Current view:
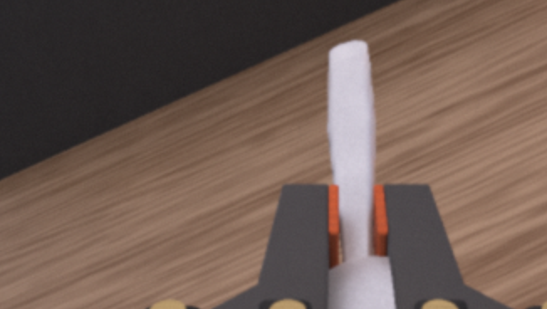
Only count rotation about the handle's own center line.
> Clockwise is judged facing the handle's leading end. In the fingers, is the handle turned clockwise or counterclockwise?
clockwise

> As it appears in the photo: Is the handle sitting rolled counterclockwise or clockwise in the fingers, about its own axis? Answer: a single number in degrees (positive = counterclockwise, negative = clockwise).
+16

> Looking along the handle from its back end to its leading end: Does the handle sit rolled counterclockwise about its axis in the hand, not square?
yes
